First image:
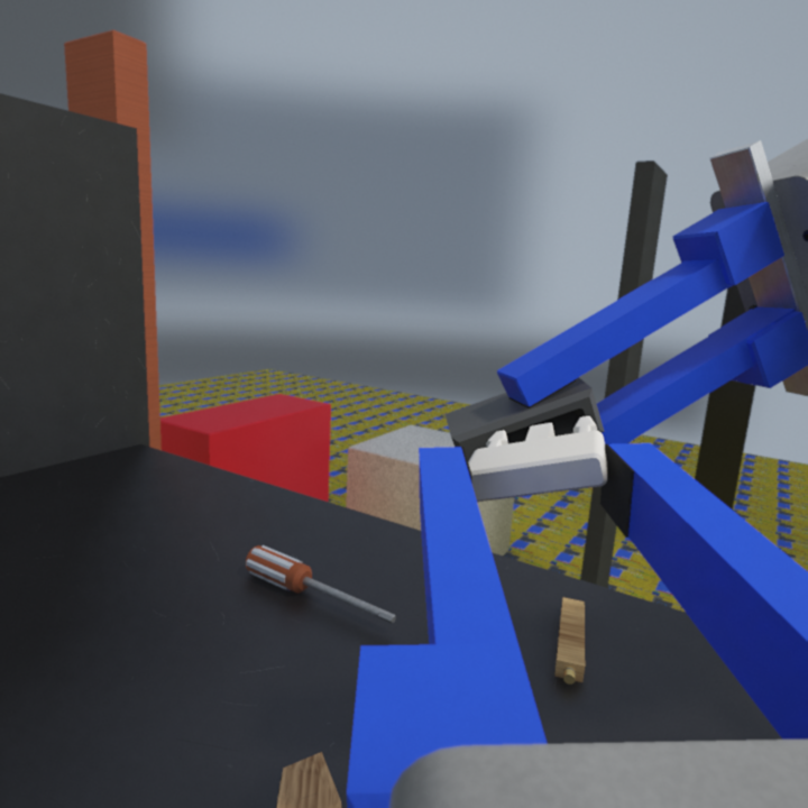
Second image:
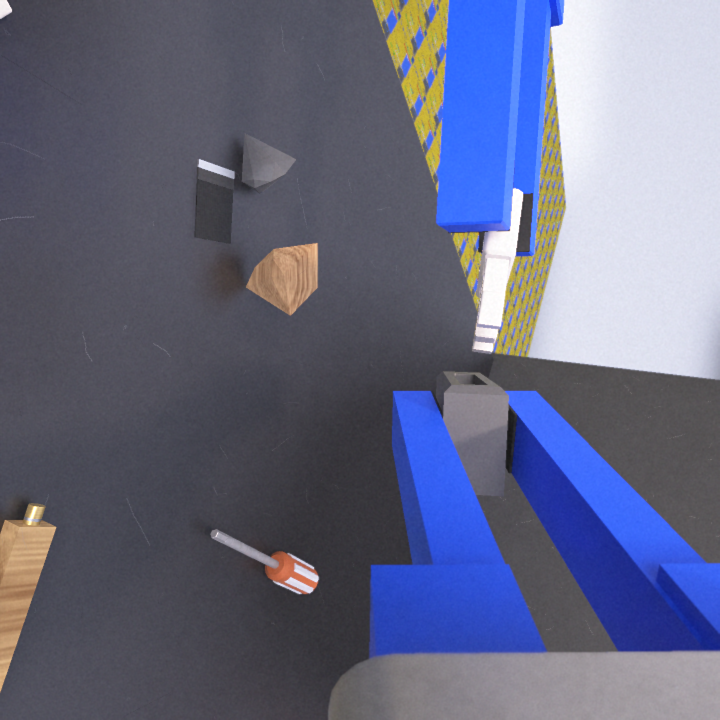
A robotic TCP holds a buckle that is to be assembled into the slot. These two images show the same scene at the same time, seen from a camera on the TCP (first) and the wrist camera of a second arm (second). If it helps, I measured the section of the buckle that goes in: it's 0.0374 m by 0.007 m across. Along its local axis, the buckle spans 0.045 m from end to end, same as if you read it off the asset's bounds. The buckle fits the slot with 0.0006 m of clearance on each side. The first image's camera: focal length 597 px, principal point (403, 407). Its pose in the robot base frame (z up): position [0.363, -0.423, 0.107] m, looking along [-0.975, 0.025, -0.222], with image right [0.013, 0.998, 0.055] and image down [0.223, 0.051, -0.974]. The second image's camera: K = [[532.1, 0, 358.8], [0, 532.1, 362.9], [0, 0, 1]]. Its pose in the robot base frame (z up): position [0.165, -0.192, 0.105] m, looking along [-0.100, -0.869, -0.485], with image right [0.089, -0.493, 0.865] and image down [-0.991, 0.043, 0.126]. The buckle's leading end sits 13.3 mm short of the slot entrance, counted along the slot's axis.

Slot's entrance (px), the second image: (468, 378)
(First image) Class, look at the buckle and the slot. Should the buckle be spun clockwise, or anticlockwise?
anticlockwise
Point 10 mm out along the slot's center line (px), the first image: (542, 443)
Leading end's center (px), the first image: (543, 433)
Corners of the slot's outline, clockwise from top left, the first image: (484, 441), (582, 406), (588, 426), (491, 460)
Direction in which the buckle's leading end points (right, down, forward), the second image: [-0.18, 0.96, -0.20]
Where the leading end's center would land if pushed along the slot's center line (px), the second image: (483, 379)
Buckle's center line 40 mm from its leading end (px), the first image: (532, 474)
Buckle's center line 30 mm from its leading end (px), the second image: (496, 257)
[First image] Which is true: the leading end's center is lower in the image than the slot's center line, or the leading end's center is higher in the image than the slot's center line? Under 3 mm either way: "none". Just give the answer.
Higher
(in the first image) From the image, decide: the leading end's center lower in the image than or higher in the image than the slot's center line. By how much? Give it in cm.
Higher, 0.5 cm
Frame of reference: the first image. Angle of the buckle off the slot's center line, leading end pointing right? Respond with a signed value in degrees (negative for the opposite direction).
18
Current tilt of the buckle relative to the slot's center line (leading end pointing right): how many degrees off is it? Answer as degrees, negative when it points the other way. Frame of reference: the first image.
18
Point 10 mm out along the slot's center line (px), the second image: (469, 349)
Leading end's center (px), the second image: (484, 340)
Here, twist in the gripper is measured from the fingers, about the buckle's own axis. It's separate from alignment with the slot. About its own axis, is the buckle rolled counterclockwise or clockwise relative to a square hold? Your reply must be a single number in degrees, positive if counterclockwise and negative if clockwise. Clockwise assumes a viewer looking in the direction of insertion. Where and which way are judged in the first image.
14
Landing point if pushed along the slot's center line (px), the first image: (535, 421)
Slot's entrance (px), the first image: (536, 433)
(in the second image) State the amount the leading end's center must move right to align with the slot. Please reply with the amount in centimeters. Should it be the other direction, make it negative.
-0.5
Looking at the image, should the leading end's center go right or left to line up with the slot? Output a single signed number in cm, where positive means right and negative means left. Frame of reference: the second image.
-0.5
